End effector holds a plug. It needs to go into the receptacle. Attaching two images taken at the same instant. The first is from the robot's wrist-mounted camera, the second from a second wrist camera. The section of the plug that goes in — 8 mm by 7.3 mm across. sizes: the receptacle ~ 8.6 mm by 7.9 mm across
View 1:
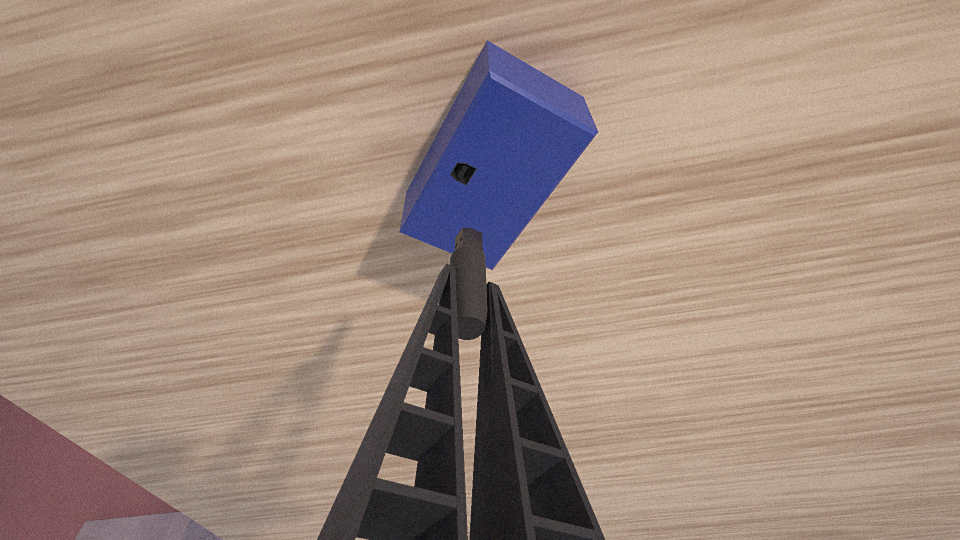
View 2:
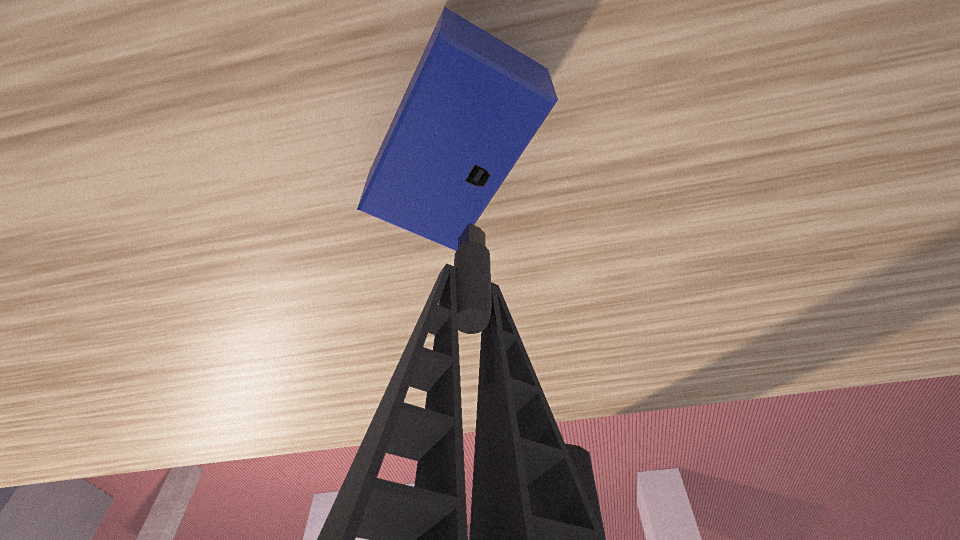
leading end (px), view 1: x=467, y=236
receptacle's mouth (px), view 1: x=462, y=172
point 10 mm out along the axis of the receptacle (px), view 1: x=462, y=185
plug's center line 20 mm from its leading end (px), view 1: x=467, y=274
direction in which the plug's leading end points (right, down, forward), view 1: [-0.01, -0.68, 0.73]
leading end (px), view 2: x=472, y=234
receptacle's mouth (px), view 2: x=478, y=176
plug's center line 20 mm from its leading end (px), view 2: x=471, y=270
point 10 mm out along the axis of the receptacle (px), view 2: x=478, y=189
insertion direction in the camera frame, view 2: [-0.01, -0.66, 0.75]
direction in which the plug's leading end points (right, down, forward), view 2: [0.00, -0.64, 0.77]
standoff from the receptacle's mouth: 0.0419 m
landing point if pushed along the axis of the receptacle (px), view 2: x=472, y=174
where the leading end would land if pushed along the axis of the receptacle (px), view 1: x=468, y=174

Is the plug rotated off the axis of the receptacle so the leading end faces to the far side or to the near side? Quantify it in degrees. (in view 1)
1.0° to the near side

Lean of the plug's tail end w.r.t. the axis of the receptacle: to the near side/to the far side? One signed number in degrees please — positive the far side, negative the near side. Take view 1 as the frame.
1.0

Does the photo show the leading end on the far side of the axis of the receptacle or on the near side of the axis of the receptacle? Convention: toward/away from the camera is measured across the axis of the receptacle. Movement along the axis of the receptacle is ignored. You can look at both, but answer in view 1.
far side

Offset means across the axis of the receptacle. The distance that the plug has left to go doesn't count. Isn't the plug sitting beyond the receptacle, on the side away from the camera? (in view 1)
Yes

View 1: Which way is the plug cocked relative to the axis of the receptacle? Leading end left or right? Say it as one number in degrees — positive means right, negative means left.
-0.2
